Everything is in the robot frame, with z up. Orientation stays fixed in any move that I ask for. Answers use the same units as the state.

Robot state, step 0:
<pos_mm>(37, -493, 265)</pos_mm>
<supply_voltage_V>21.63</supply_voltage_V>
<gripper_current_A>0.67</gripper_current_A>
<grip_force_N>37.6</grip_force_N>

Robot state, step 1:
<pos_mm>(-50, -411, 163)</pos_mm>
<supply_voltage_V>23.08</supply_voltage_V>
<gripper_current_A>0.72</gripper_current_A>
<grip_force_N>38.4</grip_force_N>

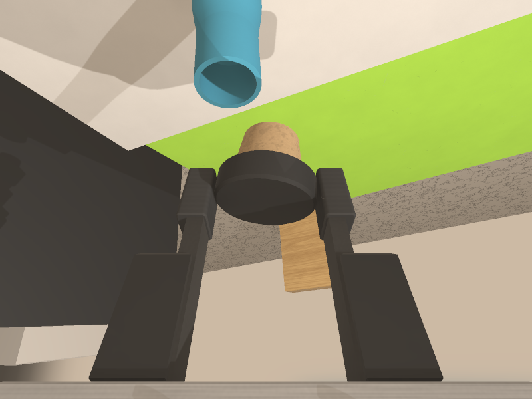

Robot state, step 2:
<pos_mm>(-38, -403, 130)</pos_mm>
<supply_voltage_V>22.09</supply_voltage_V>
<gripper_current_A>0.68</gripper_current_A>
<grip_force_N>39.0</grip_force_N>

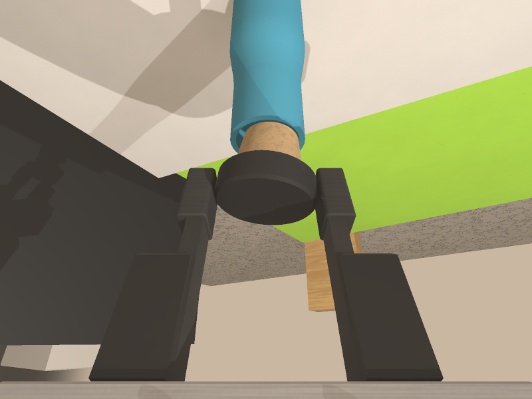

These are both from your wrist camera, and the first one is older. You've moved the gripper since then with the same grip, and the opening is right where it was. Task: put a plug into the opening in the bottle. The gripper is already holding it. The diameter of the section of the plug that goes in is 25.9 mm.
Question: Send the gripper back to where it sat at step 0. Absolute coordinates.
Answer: (37, -493, 265)

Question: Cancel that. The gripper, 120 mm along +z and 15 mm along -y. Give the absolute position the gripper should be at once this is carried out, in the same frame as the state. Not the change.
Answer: (-38, -418, 250)
